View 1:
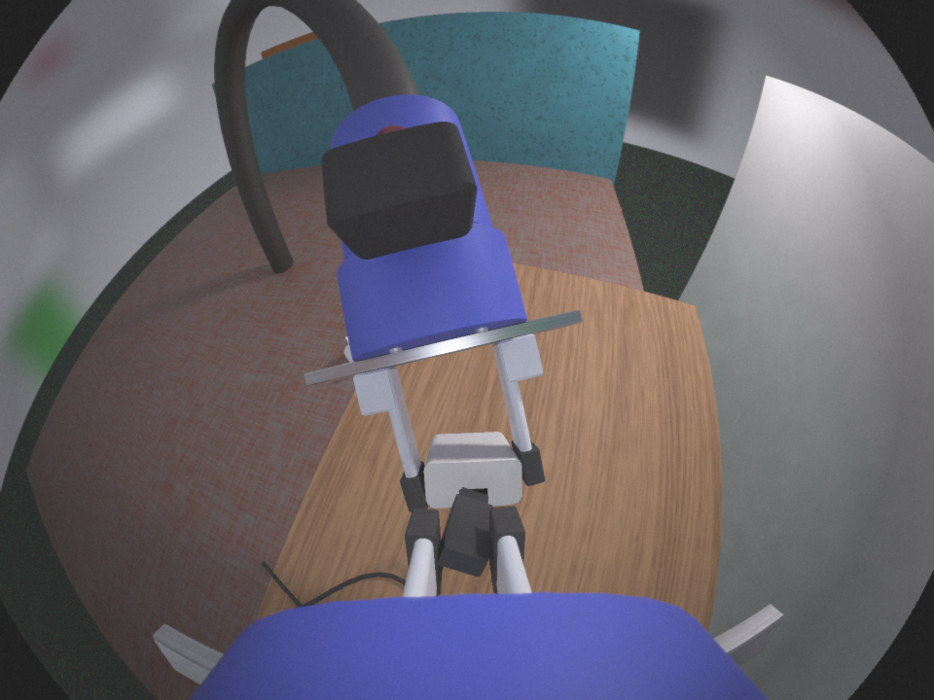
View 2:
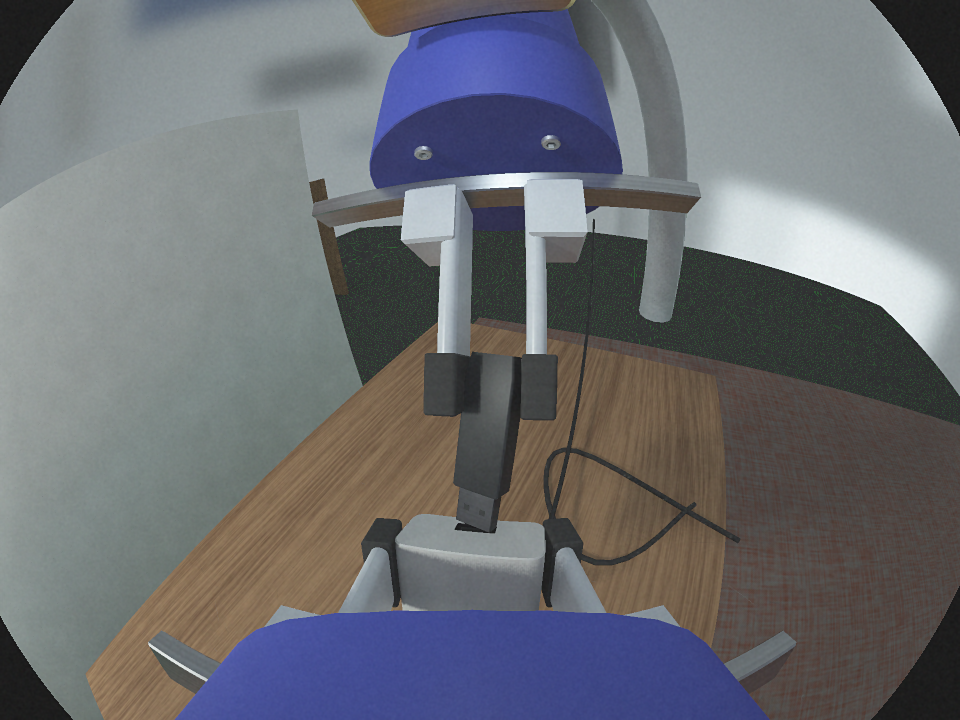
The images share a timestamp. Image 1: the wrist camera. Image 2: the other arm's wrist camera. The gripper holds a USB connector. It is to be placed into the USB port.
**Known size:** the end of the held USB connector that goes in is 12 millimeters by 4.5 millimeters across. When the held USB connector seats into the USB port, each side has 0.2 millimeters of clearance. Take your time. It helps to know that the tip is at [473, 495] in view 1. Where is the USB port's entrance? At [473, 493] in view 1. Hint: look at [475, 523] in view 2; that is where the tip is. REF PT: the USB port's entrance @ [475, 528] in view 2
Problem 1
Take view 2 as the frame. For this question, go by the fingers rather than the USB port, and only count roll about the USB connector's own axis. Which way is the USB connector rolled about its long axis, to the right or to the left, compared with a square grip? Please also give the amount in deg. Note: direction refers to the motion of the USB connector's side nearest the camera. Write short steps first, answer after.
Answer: Across its tip, its midline runs from [459, 517] to [493, 530]
Square in the fingers, that would run from [456, 519] to [495, 527]
So it's rolled about 21° to the left
Answer: 21 degrees left

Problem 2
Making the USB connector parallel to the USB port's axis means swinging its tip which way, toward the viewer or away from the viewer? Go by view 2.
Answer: toward

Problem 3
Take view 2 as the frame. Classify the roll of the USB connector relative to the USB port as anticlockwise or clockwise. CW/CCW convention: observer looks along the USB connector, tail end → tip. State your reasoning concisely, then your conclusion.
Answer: Across its tip, its midline runs from [459, 517] to [493, 530]
Matched to the USB port, that would run from [456, 519] to [495, 527]
So it's rolled about 21° clockwise
Answer: clockwise

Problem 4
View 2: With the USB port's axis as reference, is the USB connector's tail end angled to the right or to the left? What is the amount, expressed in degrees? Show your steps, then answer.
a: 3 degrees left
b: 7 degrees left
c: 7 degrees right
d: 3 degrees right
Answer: Tip at [475, 523]
50 mm back along its center line: [497, 358]
If it were straight, that would be at [476, 357]
The difference has a component of 20.9 px to the right
At about 3.62 px/mm, that's 20.9 / 3.62 = 5.8 mm
Its tail end leans asin(5.8 / 50) = 7° that way, so its tip points to the left
Answer: c

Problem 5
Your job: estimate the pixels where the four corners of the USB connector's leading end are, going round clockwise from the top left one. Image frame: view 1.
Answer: [462, 486], [488, 495], [485, 504], [458, 495]

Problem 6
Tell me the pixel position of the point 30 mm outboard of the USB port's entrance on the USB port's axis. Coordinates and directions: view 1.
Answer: [478, 526]

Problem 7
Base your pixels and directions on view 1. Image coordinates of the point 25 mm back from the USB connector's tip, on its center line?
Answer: [469, 522]

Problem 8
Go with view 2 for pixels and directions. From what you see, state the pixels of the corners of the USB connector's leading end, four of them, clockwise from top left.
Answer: [455, 519], [463, 514], [496, 527], [489, 533]

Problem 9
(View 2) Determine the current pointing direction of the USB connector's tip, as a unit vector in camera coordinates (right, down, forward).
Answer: [-0.12, 0.99, 0.02]

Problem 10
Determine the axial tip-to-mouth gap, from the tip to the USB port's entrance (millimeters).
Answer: 1.6

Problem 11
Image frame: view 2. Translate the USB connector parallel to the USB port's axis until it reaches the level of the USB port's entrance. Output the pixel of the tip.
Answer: [475, 528]

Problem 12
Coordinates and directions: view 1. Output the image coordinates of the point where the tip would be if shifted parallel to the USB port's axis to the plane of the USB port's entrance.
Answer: [473, 493]
